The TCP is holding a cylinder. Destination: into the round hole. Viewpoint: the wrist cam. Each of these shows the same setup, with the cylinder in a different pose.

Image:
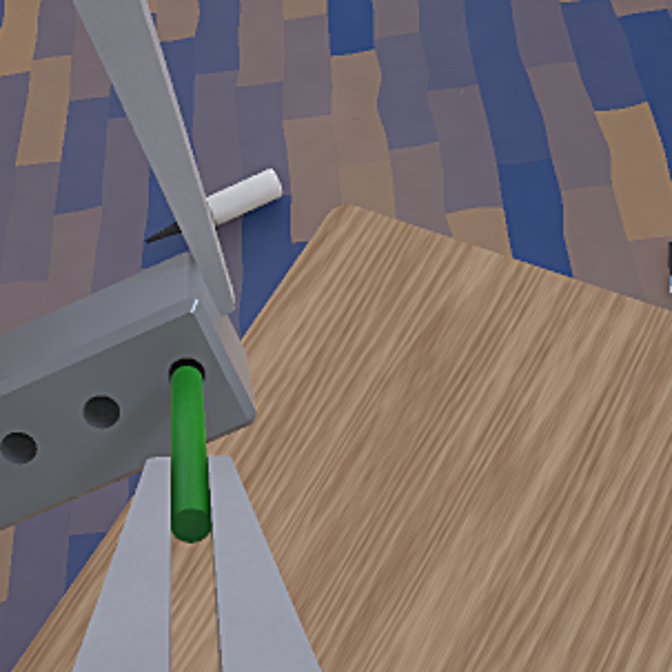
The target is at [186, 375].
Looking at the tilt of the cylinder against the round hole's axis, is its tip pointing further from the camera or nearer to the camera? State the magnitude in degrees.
0 degrees

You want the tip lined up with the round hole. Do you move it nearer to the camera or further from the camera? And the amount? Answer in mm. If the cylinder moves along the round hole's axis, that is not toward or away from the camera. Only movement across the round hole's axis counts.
0.0 mm

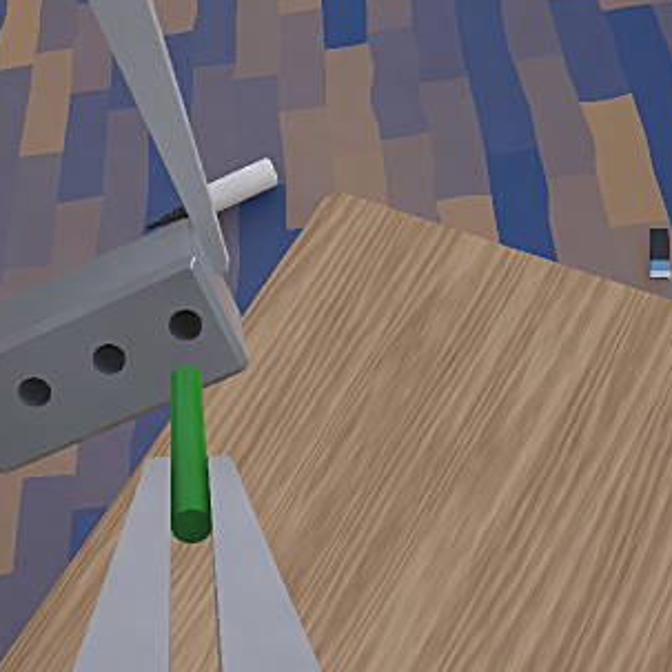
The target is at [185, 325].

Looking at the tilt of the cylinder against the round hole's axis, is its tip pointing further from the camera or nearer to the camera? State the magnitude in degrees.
0 degrees

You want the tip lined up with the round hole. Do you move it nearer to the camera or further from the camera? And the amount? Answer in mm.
0.2 mm further

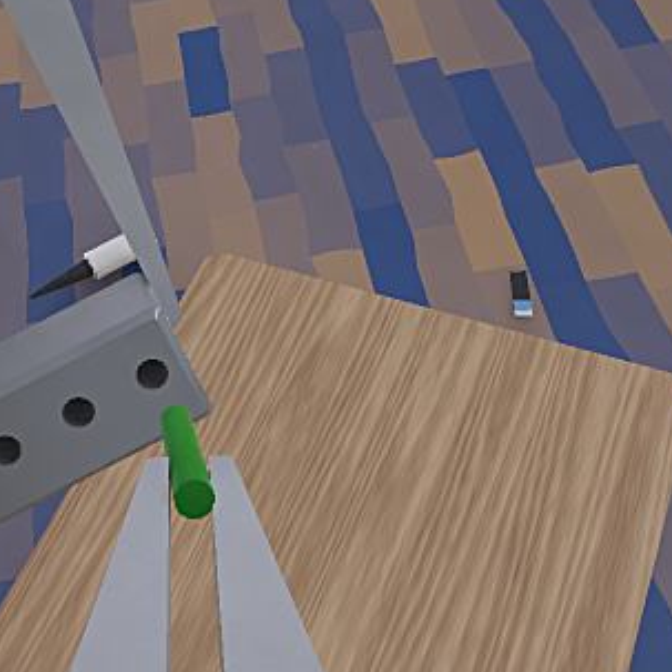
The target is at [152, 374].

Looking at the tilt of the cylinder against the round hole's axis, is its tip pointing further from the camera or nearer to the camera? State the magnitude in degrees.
12 degrees further

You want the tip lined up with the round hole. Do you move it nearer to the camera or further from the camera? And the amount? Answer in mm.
1.7 mm further

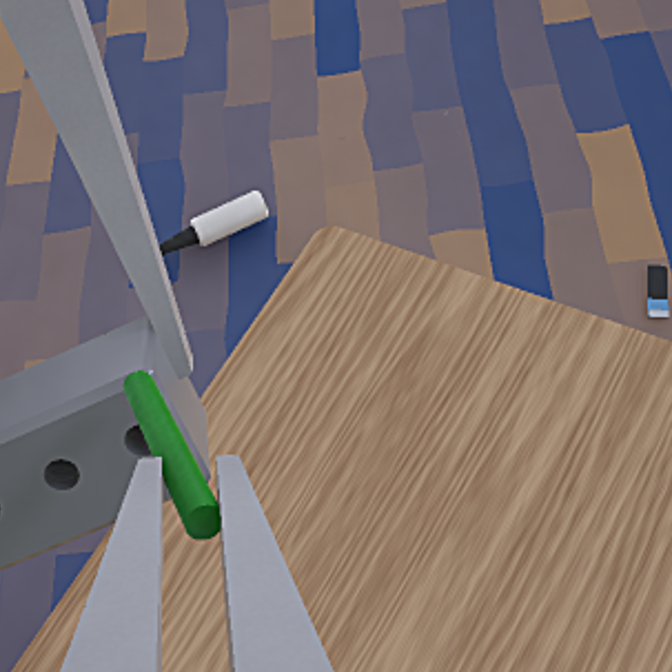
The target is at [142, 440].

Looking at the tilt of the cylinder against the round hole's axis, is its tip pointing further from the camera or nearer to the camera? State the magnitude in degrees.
2 degrees further

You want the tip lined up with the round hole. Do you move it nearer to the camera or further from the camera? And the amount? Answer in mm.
11.5 mm further

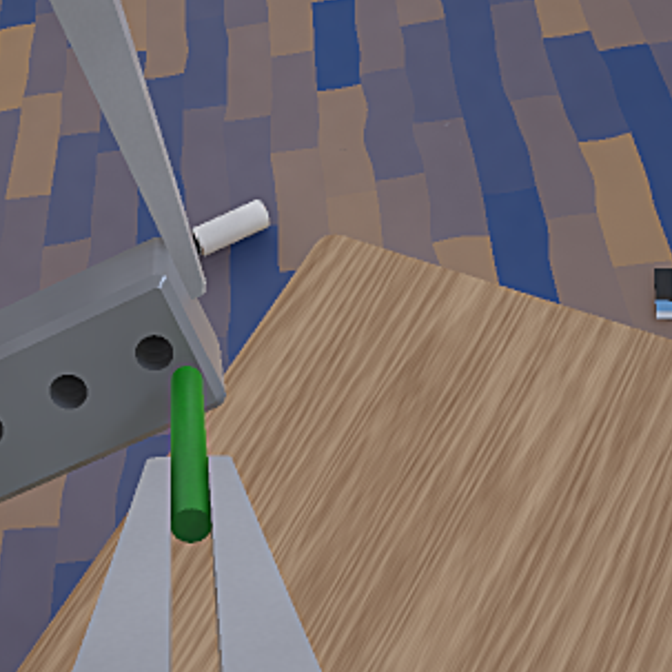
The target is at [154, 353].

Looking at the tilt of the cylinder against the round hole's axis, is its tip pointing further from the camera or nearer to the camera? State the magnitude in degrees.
3 degrees nearer

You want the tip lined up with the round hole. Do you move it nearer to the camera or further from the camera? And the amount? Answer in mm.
3.5 mm nearer

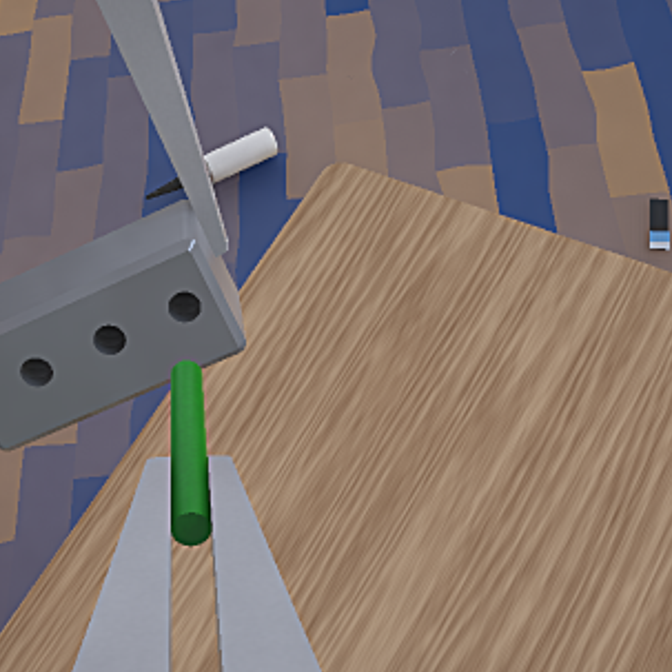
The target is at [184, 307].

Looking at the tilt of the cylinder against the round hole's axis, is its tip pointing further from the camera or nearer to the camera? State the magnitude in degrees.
0 degrees

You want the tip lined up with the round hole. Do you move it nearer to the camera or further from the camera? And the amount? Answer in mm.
0.1 mm further

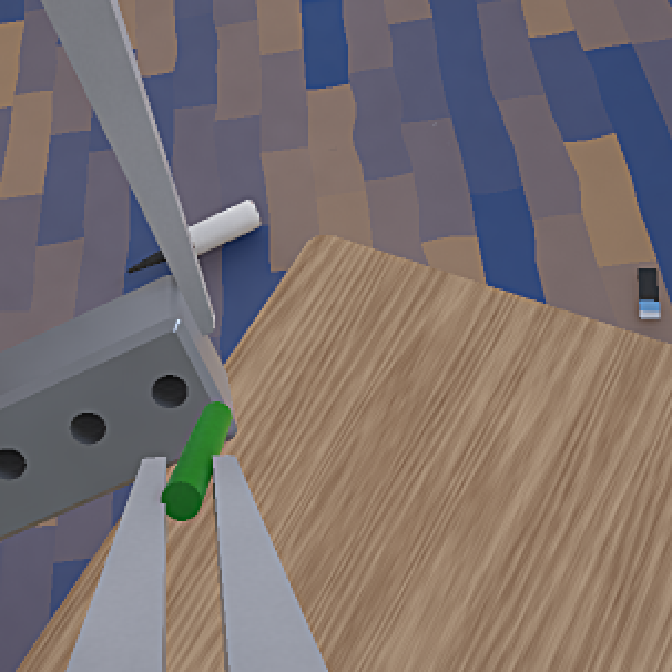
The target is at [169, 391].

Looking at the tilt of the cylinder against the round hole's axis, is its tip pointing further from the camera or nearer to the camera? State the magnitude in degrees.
12 degrees further

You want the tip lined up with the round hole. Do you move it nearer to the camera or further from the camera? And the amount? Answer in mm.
1.4 mm nearer

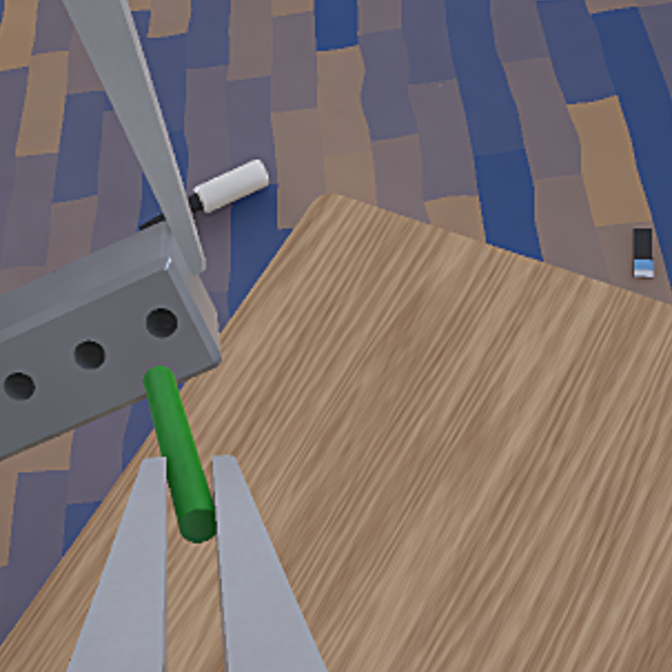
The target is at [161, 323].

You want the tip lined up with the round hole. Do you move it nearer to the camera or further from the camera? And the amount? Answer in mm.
3.4 mm further
